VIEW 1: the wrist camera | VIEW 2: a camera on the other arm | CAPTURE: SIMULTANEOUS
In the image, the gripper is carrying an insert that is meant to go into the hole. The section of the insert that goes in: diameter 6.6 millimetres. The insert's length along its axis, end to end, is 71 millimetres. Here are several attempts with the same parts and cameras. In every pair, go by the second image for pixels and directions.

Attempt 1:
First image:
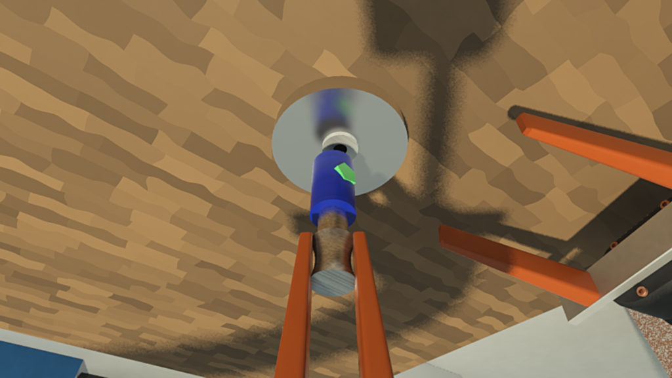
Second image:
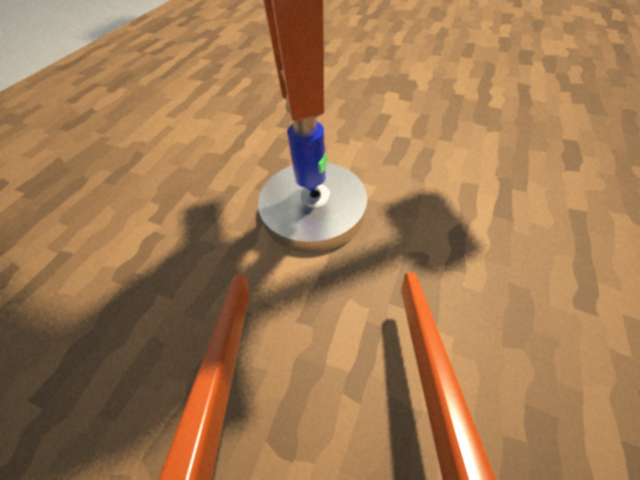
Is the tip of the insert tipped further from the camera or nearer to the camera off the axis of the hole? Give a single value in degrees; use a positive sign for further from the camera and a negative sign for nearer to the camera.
0
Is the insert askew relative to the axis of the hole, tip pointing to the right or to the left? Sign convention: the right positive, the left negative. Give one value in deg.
0
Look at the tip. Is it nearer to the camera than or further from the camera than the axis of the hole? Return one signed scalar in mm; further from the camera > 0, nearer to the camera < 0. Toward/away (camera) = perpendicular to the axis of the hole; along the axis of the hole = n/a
3
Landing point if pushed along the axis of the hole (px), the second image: (311,190)

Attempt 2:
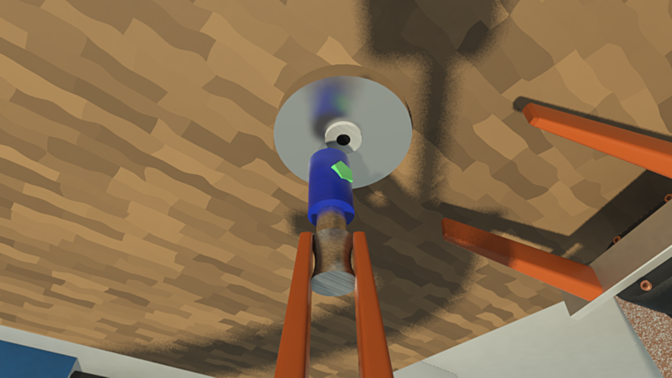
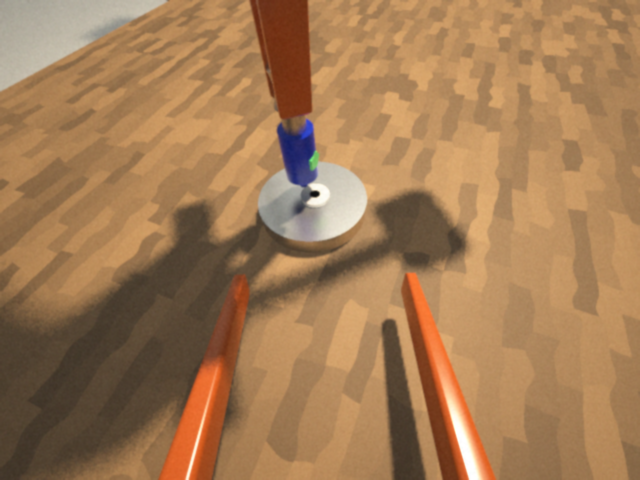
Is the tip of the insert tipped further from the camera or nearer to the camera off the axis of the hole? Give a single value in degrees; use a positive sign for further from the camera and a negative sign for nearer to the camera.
2
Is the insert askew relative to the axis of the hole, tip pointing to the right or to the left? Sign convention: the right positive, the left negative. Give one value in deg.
1
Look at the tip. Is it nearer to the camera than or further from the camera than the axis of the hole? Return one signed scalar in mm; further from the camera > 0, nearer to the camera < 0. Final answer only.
6
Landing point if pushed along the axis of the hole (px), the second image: (304,188)

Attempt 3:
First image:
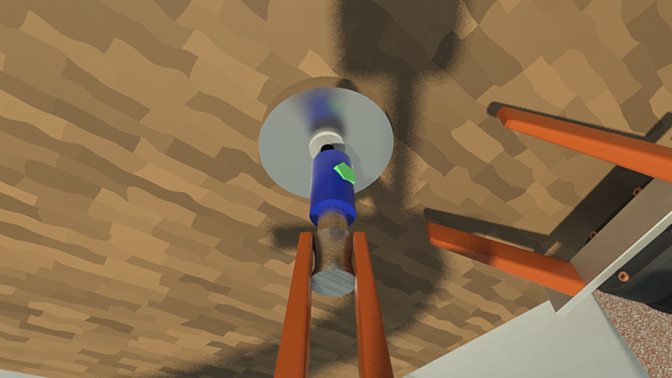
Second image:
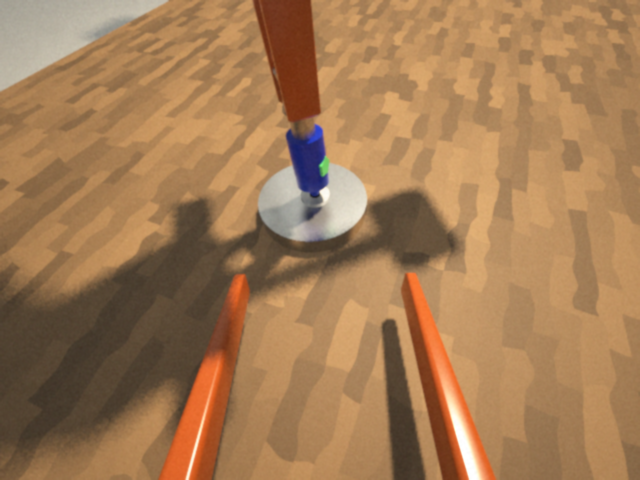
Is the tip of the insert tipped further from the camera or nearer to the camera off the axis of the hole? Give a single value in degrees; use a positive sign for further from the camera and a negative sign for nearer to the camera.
-3
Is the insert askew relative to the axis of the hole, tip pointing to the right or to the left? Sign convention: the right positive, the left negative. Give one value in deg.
4
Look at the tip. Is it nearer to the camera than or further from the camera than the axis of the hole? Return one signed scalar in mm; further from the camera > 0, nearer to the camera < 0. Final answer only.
-2
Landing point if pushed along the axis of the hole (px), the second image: (315,196)

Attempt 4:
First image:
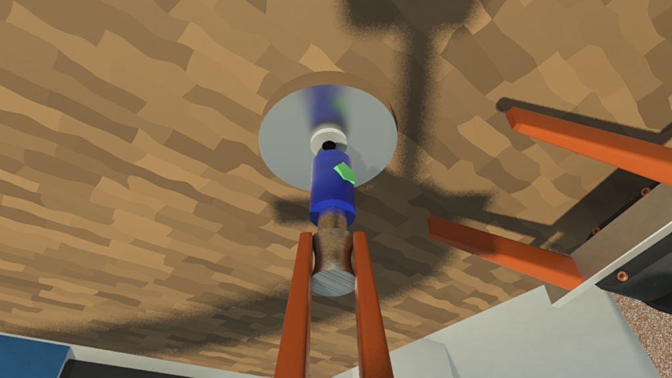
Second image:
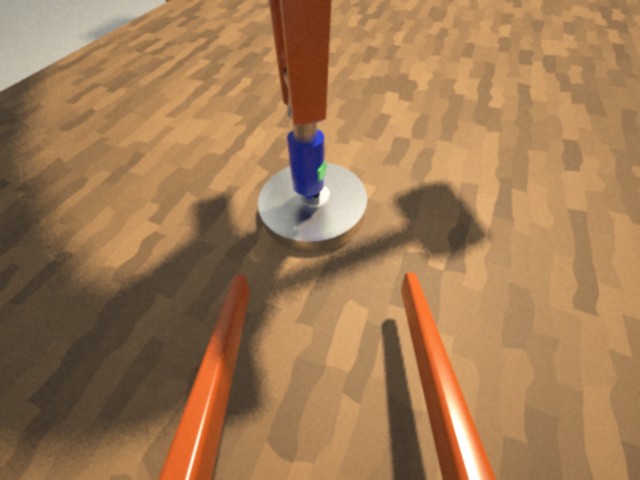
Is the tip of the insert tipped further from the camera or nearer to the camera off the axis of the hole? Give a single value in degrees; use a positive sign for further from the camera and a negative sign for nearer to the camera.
-3
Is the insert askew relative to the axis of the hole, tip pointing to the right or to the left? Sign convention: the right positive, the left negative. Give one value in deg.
-3
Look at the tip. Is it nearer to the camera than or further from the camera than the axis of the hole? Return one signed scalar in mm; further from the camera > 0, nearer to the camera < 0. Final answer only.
-2
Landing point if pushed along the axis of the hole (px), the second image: (309,197)
